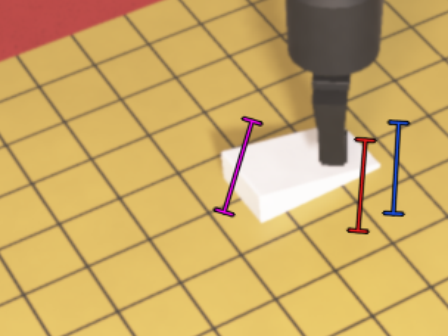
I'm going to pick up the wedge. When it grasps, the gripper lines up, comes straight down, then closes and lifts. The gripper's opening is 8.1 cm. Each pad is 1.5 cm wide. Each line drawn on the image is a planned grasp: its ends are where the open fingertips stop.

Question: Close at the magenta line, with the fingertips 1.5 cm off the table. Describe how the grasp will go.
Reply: It slips out as the fingers close.
